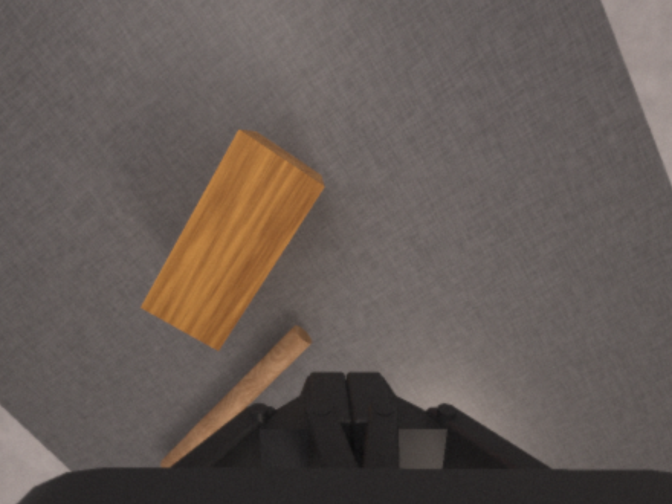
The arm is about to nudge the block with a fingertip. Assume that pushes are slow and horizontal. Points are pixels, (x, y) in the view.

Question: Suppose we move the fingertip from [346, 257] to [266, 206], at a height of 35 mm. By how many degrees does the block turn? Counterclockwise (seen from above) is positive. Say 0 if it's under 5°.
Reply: 41

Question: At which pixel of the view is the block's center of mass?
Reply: [238, 235]
